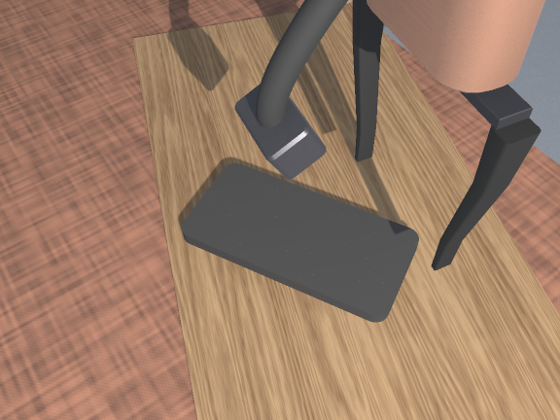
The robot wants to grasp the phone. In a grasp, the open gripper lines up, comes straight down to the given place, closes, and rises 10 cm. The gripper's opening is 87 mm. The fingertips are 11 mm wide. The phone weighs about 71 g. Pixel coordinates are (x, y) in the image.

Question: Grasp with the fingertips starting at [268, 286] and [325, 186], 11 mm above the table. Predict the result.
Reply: The fingers miss it, and close on air.
